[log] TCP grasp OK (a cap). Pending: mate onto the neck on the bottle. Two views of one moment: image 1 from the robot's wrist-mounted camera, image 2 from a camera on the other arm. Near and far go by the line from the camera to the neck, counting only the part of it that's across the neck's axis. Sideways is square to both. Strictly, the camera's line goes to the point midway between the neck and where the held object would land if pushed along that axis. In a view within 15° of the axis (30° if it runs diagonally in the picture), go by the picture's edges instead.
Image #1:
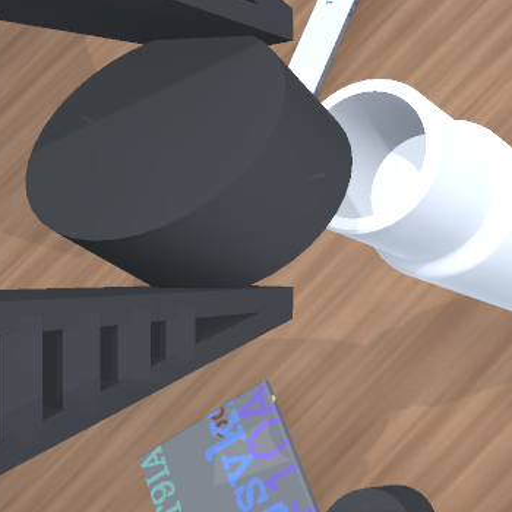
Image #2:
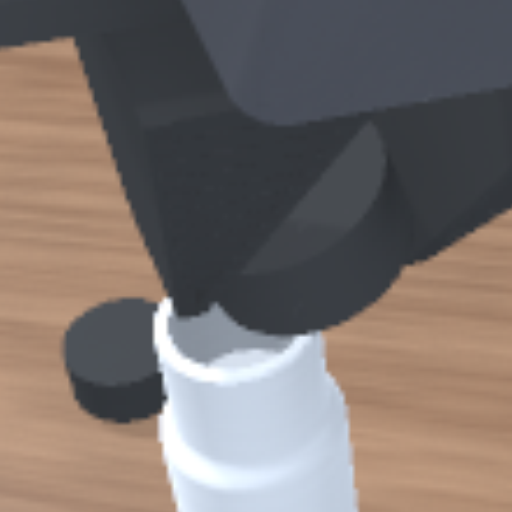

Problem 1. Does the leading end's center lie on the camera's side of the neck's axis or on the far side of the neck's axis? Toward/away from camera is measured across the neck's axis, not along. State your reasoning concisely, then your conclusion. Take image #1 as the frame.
Image #1: leading end at x=242, y=194, neck at x=363, y=153
Image #2: leading end at x=311, y=249, neck at x=235, y=318
Let g be the gap along the axis, d the offset away from image #1's camera, and s the offset downward in image #1
s ≈ 9.9 mm
In image #1 it looks 7.6 mm out along the axis: 0.64 g + 0.77 d - 0.06 s = 7.6
In image #2 it looks 6.3 mm out along the axis: 0.71 g - 0.7 d - 0.05 s = 6.3
Solving: g = 11.0 mm, d = 1.5 mm
So: Far side
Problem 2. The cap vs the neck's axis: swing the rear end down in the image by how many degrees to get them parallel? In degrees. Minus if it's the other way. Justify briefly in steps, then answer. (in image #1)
Leading end at x=242, y=194
10 mm back along its center line: x=170, y=136
If it were straight, that would be at x=159, y=162
The difference has a component of 27.9 px up in the image
At about 10.91 px/mm, that's 27.9 / 10.91 = 2.6 mm
Its rear end leans asin(2.6 / 10) = 15° that way, so its leading end points down in the image
So: 15
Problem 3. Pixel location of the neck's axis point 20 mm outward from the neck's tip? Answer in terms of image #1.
x=234, y=81
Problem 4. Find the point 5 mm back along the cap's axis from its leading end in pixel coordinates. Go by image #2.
x=296, y=221
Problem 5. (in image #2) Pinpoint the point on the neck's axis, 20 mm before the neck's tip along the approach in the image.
x=214, y=190
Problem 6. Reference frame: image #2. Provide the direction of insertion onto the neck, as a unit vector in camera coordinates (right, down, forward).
[0.03, 0.70, 0.72]
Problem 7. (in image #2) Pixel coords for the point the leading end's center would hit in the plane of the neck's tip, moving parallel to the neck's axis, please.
x=319, y=318
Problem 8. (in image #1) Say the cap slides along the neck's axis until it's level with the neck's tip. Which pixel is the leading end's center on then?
x=313, y=221
